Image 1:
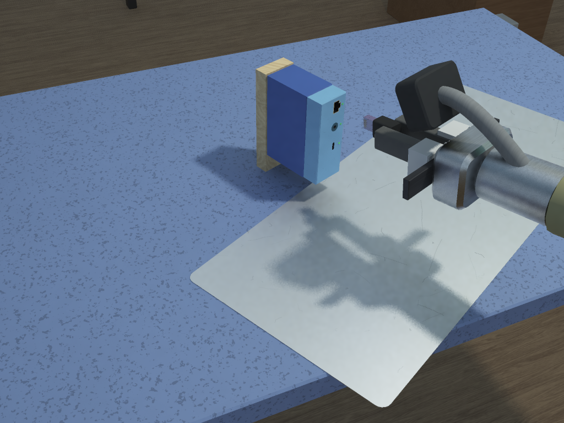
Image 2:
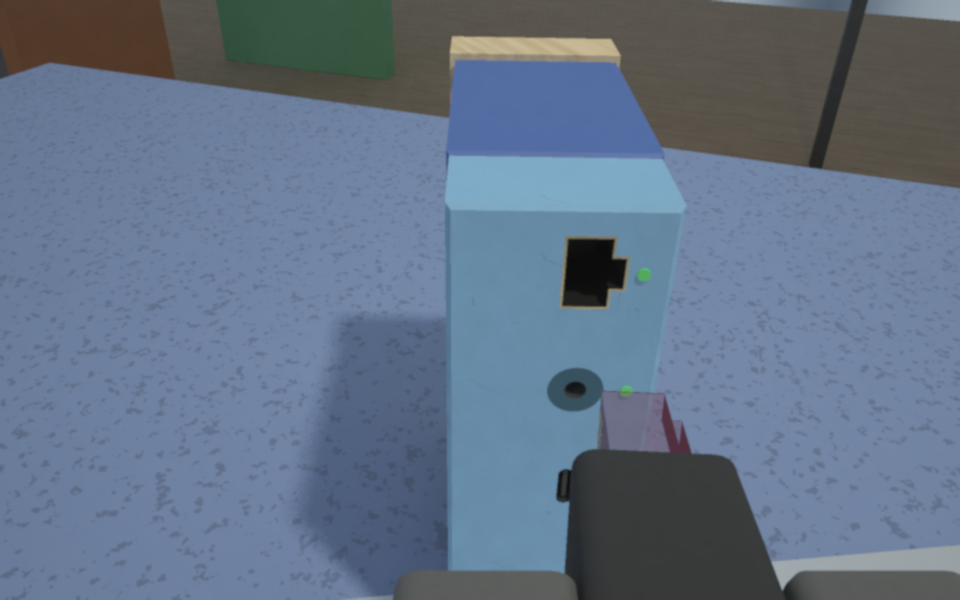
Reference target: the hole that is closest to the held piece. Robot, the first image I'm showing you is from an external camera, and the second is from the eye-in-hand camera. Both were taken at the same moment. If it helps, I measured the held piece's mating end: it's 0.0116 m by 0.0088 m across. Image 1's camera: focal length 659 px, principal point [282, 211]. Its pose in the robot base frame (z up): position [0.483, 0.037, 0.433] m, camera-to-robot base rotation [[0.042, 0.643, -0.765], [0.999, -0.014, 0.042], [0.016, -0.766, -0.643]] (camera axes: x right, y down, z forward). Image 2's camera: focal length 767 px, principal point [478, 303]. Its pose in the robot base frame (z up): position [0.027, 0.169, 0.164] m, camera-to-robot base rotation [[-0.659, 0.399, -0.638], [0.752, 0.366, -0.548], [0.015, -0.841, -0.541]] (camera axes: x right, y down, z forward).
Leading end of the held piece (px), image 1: [365, 121]
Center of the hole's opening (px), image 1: [336, 106]
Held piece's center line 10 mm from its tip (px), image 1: [373, 124]
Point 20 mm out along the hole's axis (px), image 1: [351, 115]
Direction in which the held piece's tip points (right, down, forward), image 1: [-0.63, -0.39, 0.67]
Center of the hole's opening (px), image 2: [587, 273]
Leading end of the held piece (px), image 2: [628, 436]
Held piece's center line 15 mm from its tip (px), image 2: [644, 530]
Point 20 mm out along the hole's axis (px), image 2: [606, 352]
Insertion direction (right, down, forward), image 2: [0.00, -0.54, 0.84]
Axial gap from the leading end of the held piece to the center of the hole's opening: 37.3 mm
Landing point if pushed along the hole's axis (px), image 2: [587, 265]
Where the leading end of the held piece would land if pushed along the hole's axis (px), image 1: [336, 105]

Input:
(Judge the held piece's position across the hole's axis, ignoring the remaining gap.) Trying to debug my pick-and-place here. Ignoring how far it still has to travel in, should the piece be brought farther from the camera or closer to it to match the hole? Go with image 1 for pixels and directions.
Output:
Farther

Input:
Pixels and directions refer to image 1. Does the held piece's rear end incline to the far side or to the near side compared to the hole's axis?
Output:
Near side

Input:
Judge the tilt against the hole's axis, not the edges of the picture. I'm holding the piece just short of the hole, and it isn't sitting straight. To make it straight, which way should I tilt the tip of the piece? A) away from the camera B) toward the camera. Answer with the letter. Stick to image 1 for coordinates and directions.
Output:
B

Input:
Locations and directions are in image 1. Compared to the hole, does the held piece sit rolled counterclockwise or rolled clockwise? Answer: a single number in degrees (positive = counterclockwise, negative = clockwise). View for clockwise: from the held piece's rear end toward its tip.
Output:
1

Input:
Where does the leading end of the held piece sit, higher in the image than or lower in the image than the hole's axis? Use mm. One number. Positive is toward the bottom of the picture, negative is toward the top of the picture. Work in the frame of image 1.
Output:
-1.0

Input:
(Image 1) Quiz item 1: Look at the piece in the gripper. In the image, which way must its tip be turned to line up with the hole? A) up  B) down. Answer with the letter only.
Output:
A

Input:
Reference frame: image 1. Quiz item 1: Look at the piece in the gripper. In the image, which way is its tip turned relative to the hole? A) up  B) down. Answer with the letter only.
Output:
B

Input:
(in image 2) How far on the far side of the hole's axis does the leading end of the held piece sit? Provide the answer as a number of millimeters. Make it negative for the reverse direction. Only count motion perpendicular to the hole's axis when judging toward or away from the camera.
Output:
-1.3

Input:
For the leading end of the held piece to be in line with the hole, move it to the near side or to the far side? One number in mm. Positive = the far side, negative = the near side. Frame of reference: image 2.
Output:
1.3
